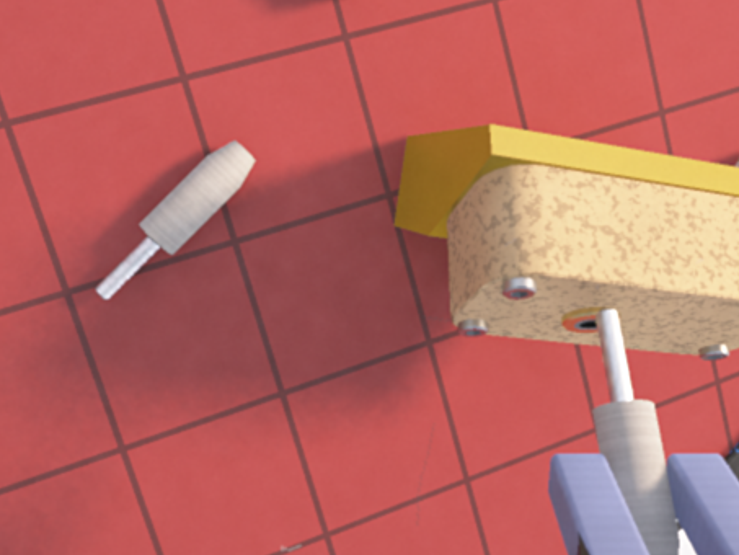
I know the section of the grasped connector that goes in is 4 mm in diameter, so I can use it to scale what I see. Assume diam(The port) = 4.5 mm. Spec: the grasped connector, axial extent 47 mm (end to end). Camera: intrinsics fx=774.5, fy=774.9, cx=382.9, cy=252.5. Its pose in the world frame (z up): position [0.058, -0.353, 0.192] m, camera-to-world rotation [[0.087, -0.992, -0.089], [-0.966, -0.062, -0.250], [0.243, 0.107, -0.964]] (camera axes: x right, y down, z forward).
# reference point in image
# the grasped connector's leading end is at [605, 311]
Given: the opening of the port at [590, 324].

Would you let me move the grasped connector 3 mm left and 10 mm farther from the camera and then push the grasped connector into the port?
No. Swing the grasped connector's back end 2.4° left, pivoting on its tip. Then make that move, and push it straight in.
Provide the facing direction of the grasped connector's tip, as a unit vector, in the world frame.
[0.86, -0.01, -0.52]
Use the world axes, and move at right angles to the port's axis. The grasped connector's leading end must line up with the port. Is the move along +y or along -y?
-y
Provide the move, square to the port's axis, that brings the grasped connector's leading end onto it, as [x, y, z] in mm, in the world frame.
[-5.2, -2.5, -8.5]
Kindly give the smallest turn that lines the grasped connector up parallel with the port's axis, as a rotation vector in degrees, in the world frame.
[-1, -1, -2]
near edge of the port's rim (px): [590, 320]
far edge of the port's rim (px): [591, 328]
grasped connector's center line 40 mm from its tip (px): [646, 541]
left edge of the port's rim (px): [579, 325]
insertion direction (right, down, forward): [0.00, -0.91, 0.42]
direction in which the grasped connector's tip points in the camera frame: [-0.04, -0.90, 0.43]
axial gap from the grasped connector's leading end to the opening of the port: 1 mm
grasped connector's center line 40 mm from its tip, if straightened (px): [635, 542]
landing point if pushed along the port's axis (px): [605, 305]
